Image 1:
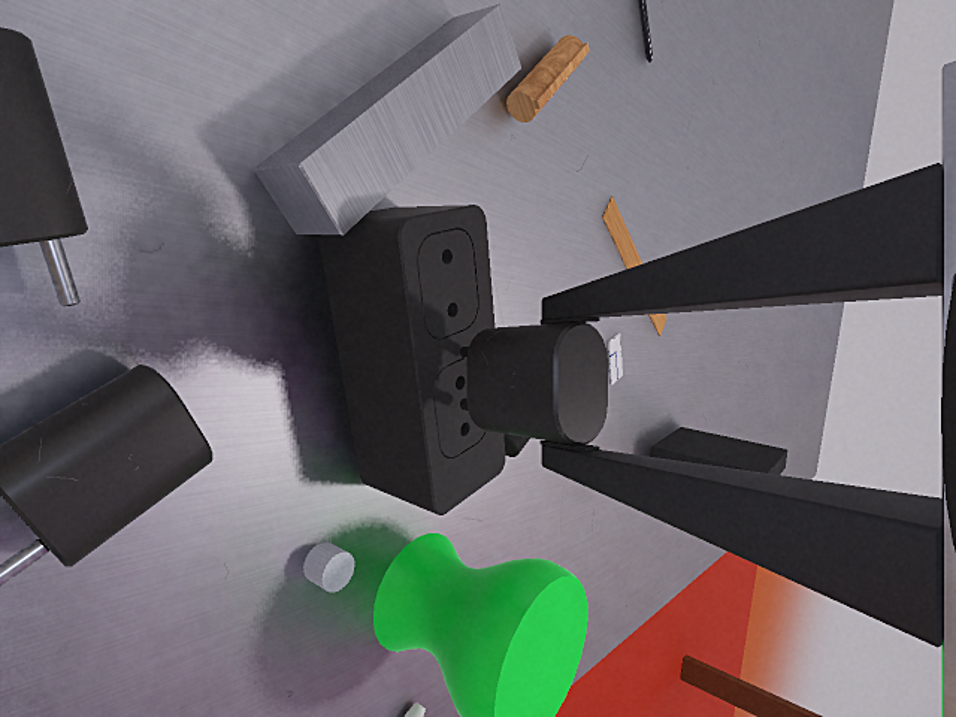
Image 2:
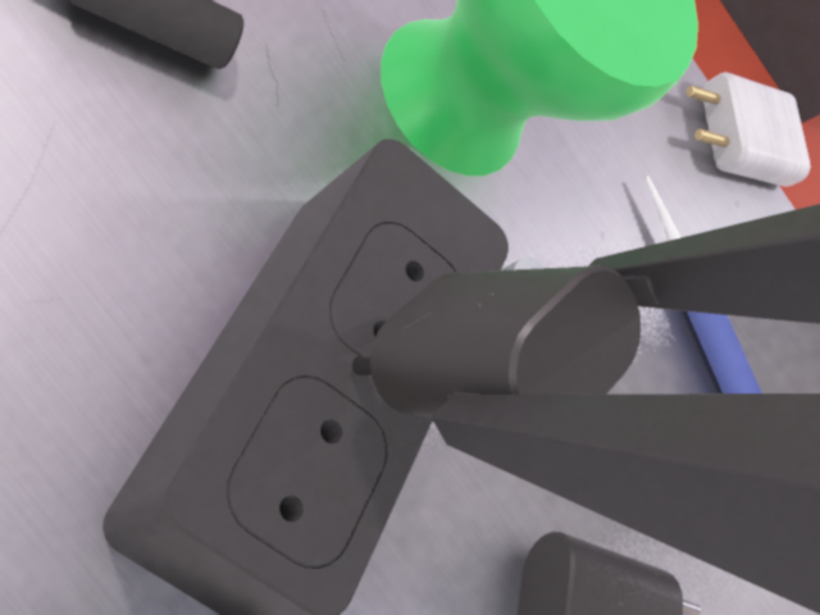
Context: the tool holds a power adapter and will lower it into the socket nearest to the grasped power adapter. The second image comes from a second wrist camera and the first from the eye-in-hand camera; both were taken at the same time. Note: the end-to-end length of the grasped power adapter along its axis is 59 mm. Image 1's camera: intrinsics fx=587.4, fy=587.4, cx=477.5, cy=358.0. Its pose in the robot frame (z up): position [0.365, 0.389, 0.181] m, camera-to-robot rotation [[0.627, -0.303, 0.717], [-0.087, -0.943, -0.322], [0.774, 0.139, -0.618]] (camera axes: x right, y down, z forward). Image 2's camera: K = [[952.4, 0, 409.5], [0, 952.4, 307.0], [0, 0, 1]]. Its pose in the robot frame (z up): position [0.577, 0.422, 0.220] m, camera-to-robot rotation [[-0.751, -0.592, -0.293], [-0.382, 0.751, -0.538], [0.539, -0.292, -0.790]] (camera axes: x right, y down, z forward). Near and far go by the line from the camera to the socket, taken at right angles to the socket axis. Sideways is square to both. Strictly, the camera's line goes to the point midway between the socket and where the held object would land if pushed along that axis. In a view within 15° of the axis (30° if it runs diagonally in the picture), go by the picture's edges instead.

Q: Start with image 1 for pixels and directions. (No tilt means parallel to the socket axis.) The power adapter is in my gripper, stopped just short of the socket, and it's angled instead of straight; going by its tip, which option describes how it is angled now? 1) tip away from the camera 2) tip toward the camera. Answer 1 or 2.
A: 1

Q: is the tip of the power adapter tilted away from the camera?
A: yes

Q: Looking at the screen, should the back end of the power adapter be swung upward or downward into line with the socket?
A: downward

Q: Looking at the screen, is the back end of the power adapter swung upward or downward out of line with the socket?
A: upward

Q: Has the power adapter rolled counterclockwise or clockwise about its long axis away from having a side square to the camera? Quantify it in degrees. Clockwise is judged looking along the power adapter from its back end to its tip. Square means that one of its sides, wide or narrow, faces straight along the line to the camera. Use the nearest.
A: counterclockwise, 3°

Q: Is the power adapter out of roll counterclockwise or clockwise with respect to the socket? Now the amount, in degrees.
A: clockwise, 17°

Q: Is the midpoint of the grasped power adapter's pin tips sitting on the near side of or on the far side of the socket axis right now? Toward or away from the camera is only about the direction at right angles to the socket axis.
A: near side

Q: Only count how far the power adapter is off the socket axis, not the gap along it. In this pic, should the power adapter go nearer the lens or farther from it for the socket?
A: Farther
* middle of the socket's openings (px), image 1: [462, 406]
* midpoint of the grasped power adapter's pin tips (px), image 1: [463, 378]
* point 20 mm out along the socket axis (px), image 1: [505, 417]
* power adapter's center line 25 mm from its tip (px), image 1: [507, 380]
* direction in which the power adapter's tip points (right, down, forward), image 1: [-0.59, 0.00, 0.81]
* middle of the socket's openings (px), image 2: [399, 300]
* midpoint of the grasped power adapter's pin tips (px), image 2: [388, 339]
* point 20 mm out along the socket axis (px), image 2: [448, 273]
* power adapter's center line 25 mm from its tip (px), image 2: [458, 343]
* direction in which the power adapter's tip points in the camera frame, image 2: [-0.59, 0.00, 0.81]
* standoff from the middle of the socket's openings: 2.8 mm
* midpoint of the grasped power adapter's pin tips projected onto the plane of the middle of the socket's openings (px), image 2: [381, 343]
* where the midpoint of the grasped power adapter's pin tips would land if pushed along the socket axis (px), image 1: [458, 376]

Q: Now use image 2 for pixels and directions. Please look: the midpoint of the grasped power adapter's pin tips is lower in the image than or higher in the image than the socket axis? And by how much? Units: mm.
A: lower, 6.7 mm

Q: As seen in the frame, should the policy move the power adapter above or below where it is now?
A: Above

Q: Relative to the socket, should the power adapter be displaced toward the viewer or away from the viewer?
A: Away from the viewer
